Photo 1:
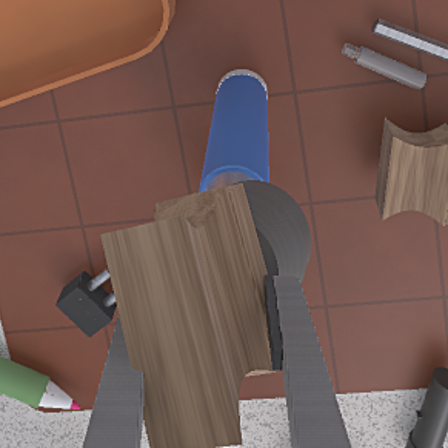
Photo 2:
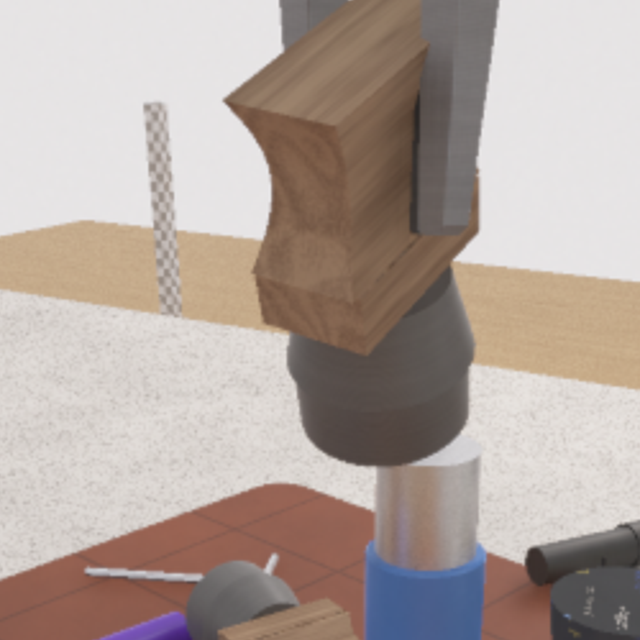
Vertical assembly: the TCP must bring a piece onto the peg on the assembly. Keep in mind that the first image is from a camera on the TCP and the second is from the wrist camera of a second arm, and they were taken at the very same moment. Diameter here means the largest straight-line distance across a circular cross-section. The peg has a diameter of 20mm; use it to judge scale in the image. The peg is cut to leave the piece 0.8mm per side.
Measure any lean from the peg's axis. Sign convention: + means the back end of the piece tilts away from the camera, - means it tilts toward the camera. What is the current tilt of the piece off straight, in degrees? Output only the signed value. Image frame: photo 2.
-22
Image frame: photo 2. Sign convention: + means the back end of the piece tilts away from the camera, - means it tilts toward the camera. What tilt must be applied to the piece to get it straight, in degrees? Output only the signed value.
+22
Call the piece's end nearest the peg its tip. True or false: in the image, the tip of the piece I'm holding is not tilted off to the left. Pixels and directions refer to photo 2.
True
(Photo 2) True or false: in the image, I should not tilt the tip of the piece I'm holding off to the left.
False
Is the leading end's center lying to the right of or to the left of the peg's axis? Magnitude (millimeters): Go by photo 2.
left, 8.4 mm
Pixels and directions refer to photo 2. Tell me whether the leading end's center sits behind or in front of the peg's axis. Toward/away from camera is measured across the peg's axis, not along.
behind
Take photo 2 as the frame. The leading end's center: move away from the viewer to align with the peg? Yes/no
no
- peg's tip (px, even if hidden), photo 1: [230, 236]
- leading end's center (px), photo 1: [256, 236]
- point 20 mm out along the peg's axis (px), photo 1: [227, 280]
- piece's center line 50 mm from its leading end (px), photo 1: [197, 300]
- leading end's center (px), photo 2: [385, 410]
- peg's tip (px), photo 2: [429, 447]
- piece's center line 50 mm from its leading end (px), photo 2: [365, 158]
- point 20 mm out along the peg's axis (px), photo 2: [432, 341]
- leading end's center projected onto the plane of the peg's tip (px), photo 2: [384, 441]
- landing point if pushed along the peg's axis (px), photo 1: [256, 223]
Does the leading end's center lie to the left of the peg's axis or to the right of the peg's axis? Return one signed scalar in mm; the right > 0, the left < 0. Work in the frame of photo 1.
+7.6
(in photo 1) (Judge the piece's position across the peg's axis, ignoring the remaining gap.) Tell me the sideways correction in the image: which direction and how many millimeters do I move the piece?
Left, 7.6 mm
